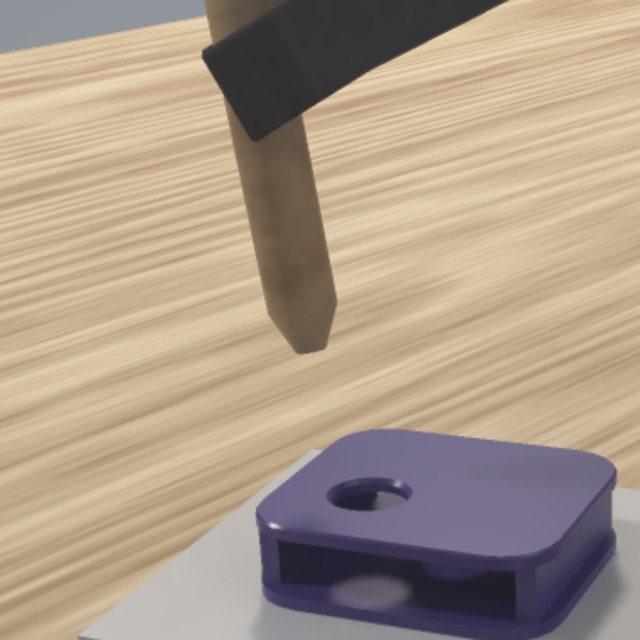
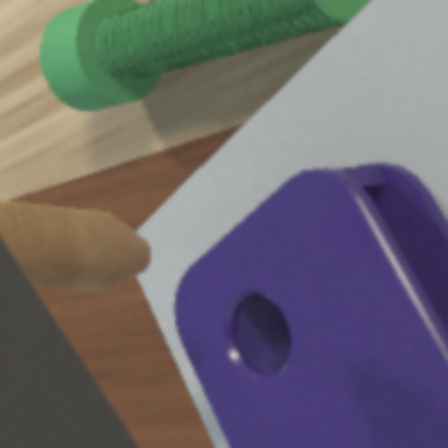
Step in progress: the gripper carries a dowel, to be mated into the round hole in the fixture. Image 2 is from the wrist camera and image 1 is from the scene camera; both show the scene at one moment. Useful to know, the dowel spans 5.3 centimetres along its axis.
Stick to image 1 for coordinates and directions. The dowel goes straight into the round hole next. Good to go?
No. Swing the dowel's tail end 7° right and 7° toward the camera, pivoting on its tip. Move the dowel 0.0073 m right and 0.0109 m toward the camera. Then slide it straight in.
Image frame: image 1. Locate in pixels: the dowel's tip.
(311, 350)
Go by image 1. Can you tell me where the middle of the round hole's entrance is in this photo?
(369, 493)
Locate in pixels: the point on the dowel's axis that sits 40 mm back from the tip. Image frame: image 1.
(256, 71)
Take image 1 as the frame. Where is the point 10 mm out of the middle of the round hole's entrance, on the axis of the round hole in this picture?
(365, 430)
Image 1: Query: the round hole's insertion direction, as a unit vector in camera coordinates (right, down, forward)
[0.03, 0.88, 0.47]
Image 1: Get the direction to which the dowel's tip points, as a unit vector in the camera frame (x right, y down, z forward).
[0.17, 0.92, 0.35]
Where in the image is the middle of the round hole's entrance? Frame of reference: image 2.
(256, 335)
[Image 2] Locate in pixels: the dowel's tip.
(140, 255)
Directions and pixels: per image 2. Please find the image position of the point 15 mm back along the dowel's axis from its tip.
(45, 246)
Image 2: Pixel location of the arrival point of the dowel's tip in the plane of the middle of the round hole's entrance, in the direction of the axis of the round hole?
(247, 241)
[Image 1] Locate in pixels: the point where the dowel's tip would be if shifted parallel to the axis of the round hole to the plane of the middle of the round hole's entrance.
(319, 469)
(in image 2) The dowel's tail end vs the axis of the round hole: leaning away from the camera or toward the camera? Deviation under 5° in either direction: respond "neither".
neither
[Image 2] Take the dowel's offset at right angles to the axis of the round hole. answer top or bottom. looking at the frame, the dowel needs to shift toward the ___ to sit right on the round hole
bottom
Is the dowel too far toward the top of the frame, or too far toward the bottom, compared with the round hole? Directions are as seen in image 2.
Too far toward the top
